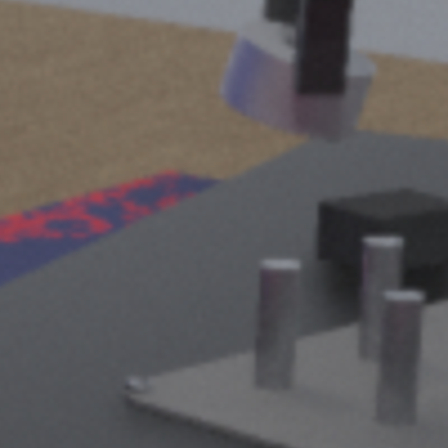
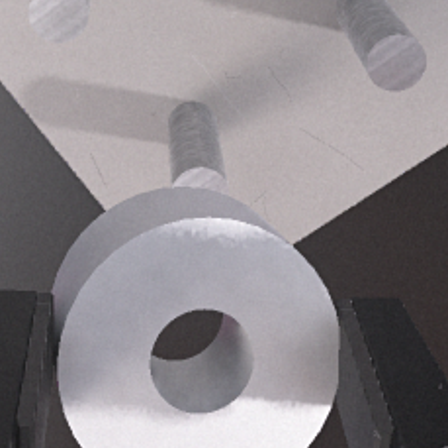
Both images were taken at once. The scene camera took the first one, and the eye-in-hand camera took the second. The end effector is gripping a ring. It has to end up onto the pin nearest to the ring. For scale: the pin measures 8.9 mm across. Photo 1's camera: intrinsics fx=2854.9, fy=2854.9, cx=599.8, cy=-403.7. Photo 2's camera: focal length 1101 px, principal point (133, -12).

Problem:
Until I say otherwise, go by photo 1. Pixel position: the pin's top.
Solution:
(281, 264)

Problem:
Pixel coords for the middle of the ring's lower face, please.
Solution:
(287, 111)

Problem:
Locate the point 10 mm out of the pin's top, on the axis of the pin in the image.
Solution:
(284, 219)

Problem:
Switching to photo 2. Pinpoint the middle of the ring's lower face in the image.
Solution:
(177, 314)

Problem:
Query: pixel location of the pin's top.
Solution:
(200, 194)

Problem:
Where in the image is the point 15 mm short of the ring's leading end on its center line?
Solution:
(201, 360)

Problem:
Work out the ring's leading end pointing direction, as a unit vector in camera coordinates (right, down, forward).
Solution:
[-0.14, -0.05, 0.99]

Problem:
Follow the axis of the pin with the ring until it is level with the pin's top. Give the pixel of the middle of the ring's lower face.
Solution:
(170, 193)

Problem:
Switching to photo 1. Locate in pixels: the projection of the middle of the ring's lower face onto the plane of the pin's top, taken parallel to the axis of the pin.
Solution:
(277, 259)

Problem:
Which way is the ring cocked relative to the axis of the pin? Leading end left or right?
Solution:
left

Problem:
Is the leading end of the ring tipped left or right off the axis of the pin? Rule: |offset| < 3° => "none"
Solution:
left

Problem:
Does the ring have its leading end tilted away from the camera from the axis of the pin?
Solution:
yes

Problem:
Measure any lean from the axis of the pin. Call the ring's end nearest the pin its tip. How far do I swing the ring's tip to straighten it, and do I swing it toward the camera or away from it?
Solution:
5.9°, toward the camera

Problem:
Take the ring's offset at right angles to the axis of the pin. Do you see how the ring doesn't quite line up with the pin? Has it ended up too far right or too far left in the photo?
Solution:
It's ended up too far left.

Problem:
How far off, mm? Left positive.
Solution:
0.9 mm

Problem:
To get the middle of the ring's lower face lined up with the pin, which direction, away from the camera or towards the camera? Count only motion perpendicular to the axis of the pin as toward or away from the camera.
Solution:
towards
